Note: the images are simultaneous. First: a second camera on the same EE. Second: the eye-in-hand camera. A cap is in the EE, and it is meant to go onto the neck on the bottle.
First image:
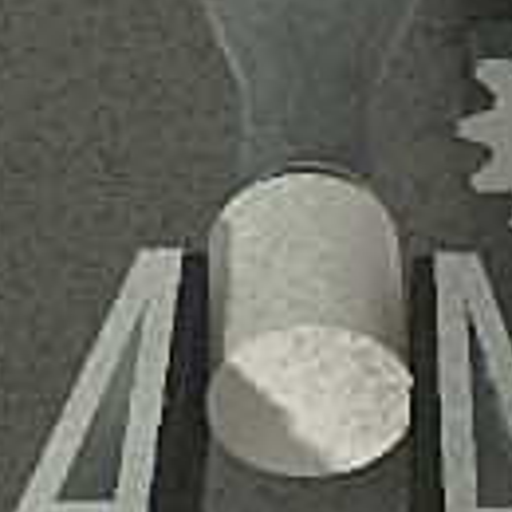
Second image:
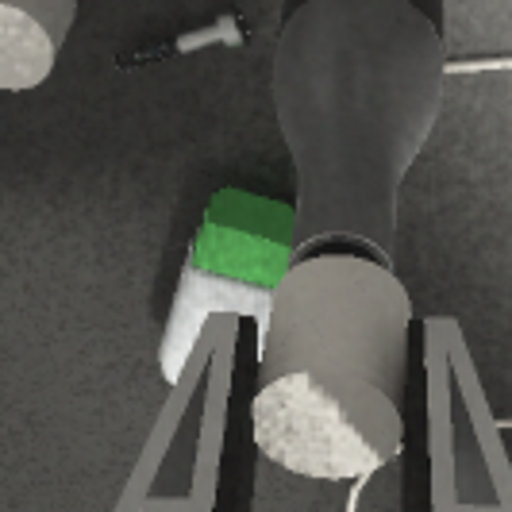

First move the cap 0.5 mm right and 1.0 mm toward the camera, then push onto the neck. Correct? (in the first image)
Not yet. That move goes the wrong way. Shift the cap 0.5 mm right and 1.0 mm away from the camera. Then push it straight on.
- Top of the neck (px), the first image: [309, 221]
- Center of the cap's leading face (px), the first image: [303, 247]
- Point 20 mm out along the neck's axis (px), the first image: [308, 366]
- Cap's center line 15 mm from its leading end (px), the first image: [308, 357]
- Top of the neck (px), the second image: [340, 276]
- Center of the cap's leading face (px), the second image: [342, 308]
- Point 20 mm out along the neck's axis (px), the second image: [330, 383]
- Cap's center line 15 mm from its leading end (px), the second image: [330, 391]
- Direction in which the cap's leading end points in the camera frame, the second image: [0.08, -0.68, 0.73]
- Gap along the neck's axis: 5.1 mm
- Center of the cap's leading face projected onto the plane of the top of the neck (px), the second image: [344, 282]
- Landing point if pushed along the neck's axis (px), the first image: [303, 213]
